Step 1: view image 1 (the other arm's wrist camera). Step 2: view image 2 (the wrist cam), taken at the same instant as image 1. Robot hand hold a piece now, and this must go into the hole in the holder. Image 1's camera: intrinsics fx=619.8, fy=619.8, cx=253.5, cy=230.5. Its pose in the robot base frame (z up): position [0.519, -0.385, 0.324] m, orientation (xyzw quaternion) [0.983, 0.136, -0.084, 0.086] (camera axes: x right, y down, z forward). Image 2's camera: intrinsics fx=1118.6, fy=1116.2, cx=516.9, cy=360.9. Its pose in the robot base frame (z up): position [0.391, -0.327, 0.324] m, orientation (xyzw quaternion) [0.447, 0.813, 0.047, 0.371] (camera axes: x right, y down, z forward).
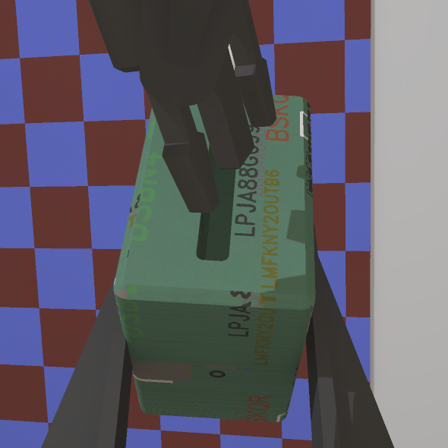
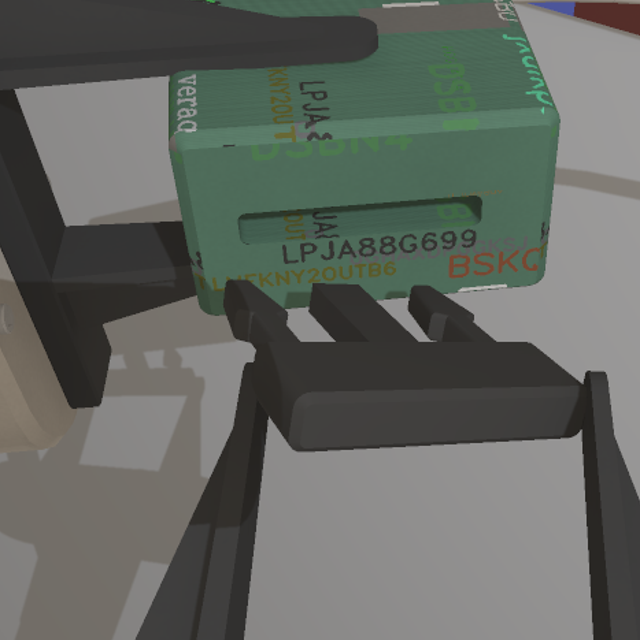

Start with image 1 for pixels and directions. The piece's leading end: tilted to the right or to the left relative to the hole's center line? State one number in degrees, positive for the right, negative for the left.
+17
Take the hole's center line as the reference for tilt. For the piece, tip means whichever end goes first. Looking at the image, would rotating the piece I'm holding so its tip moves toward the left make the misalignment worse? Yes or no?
No
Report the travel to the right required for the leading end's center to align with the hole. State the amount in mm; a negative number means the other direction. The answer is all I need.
-3.1
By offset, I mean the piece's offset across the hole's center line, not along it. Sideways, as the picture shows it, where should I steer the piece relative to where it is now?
Further left
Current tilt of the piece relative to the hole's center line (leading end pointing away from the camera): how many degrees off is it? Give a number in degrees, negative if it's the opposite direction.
-18
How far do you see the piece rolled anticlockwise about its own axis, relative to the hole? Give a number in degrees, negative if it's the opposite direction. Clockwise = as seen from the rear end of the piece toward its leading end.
-17
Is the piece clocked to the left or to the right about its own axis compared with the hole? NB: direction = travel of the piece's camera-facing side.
left
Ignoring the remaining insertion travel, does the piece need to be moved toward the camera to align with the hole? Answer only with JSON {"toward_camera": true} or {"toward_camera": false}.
{"toward_camera": false}
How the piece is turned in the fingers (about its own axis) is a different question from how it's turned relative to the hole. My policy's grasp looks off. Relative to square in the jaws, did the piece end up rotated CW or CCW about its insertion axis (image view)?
CW
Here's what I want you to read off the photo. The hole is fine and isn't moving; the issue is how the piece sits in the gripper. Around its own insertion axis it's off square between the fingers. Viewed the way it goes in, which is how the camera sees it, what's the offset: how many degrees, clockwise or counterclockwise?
10 degrees clockwise
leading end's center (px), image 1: (237, 160)
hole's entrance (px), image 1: (219, 184)
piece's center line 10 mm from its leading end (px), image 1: (221, 107)
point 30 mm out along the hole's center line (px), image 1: (221, 55)
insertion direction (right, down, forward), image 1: [-0.05, 0.62, 0.78]
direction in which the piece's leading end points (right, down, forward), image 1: [0.24, 0.81, 0.54]
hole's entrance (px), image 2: (362, 219)
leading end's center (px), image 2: (332, 296)
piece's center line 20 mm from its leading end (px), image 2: (386, 351)
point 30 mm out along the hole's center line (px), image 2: (387, 358)
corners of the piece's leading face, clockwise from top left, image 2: (226, 279), (432, 285), (427, 312), (222, 308)
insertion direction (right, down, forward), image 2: [-0.21, -0.71, 0.68]
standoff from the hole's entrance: 13.0 mm
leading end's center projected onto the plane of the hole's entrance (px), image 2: (324, 240)
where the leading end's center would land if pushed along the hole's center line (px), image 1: (234, 208)
